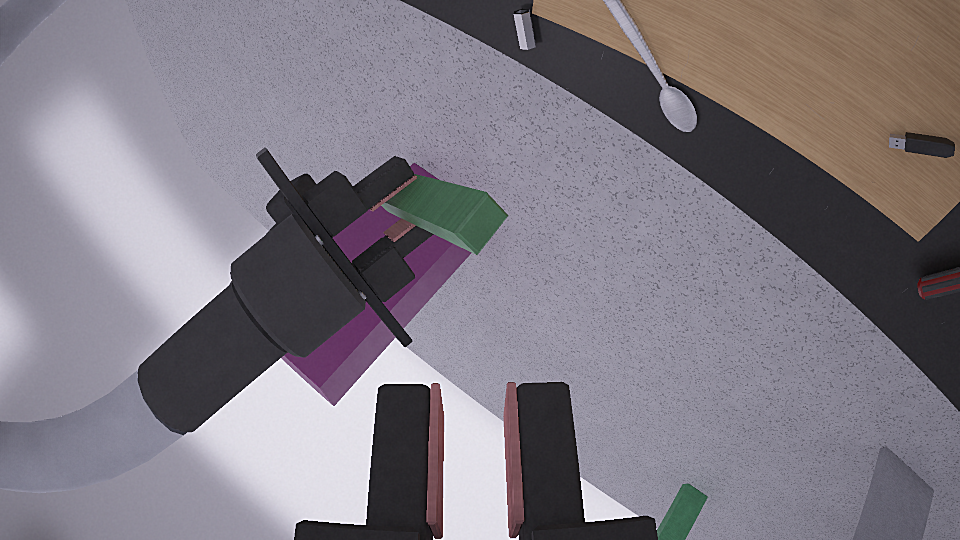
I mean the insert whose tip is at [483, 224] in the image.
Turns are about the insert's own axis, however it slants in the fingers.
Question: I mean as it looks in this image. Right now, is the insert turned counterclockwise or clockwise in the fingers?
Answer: Counterclockwise
